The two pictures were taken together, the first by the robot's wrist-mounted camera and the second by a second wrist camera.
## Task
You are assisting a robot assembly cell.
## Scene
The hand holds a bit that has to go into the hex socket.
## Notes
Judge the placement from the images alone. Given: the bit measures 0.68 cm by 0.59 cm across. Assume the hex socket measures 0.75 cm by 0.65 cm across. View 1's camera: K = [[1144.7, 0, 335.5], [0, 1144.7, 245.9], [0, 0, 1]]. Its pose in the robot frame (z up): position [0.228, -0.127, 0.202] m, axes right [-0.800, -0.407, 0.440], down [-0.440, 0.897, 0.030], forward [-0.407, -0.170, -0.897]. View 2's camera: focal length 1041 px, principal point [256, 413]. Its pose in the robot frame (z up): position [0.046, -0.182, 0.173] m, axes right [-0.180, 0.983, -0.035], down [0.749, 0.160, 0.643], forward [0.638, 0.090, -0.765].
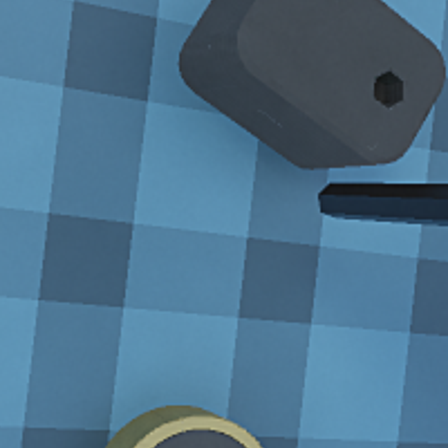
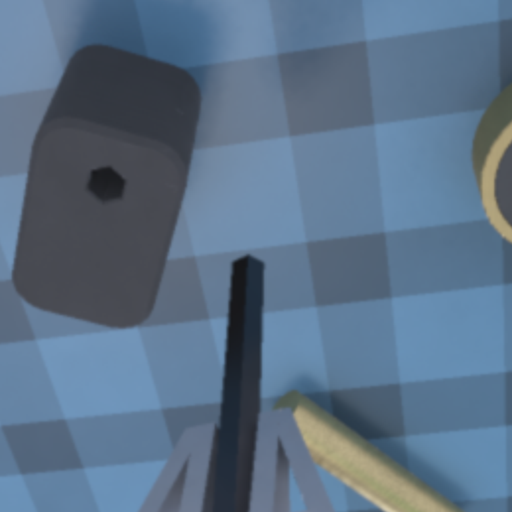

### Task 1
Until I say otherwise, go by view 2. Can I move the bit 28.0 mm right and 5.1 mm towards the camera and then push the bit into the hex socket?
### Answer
No. That move goes the wrong way. Swing the bit's back end 2° away from the camera, pivoting on its tip. Roll it 15° clockwise, as seen from its back end. Move the bit 28.0 mm left and 5.1 mm towards the camera. Then slide it straight in.
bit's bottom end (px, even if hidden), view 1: [332, 200]
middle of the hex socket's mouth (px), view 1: [389, 89]
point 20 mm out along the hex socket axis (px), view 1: [442, 79]
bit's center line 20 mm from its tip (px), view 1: [387, 202]
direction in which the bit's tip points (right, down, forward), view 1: [-0.47, -0.06, 0.88]
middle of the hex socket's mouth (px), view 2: [106, 185]
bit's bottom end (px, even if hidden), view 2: [248, 269]
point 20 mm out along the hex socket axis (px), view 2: [88, 241]
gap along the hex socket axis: 10.5 mm
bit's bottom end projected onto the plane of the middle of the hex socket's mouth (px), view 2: [250, 239]
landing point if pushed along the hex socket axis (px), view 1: [308, 200]
